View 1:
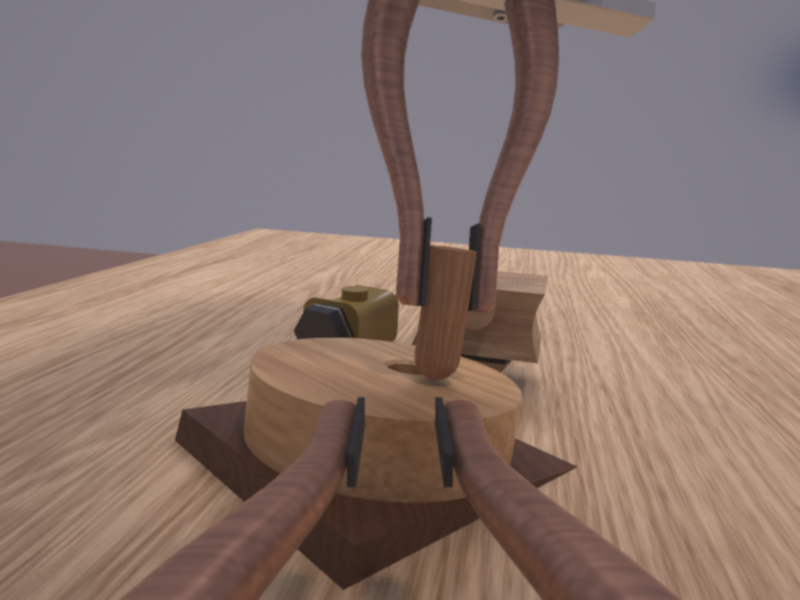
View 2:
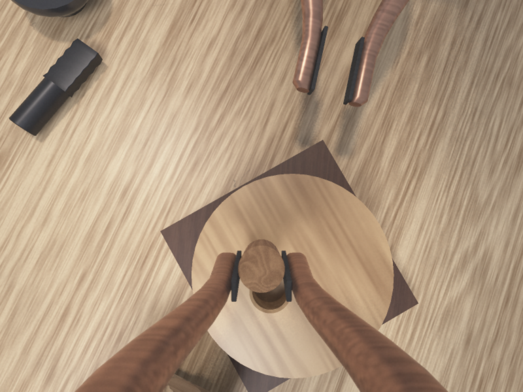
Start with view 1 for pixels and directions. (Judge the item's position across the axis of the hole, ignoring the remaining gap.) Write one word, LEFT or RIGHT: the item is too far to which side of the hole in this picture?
RIGHT
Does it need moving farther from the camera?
Yes.
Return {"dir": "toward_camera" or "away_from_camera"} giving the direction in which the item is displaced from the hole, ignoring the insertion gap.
{"dir": "toward_camera"}
